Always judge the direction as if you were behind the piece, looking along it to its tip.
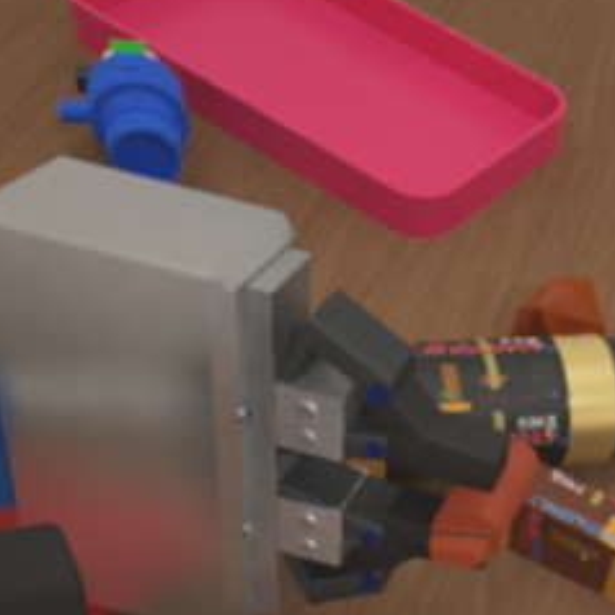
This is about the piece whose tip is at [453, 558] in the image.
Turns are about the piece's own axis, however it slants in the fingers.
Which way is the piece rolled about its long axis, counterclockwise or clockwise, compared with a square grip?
Clockwise
